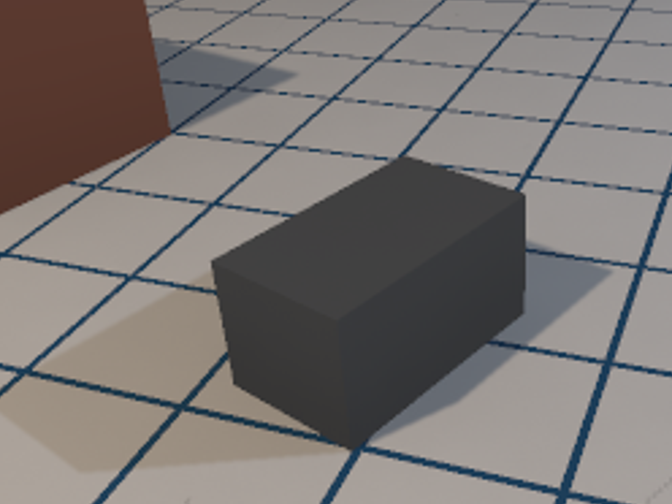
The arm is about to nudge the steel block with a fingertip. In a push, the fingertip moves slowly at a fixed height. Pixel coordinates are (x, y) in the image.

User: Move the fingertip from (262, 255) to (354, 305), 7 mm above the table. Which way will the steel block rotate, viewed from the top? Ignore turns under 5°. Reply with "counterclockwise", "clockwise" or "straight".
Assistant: straight
